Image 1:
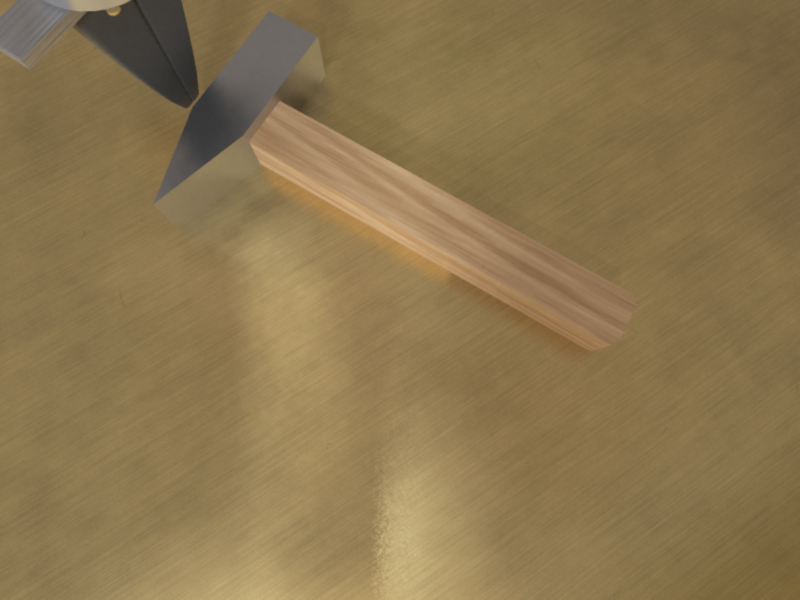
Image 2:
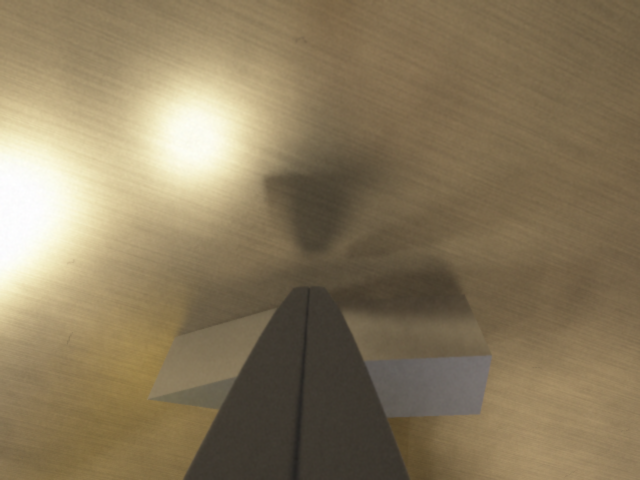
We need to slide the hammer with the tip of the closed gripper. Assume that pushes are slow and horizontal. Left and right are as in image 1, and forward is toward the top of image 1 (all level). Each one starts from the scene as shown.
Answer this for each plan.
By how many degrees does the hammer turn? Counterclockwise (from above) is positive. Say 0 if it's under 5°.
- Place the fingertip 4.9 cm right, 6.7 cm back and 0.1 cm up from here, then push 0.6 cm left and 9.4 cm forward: 27
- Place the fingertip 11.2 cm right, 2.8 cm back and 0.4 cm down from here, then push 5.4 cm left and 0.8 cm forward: -22
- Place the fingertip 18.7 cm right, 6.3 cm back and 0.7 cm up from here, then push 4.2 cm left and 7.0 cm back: -23
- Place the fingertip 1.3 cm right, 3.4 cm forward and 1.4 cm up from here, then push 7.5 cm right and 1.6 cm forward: -15
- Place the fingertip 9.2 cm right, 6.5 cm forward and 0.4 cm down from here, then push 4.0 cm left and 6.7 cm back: 0
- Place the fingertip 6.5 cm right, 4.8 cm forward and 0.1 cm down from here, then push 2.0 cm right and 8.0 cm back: -37
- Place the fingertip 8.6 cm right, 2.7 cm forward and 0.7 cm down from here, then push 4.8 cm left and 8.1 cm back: -39
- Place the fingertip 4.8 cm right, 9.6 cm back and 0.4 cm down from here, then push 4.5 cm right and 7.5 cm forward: 38
